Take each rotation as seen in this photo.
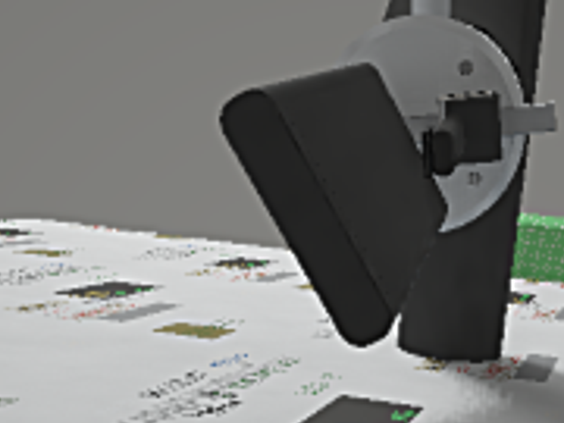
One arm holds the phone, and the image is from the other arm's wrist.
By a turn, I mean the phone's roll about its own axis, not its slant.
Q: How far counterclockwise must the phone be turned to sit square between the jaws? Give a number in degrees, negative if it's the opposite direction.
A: -23

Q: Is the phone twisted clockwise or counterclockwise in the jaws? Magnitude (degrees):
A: Counterclockwise, 23°
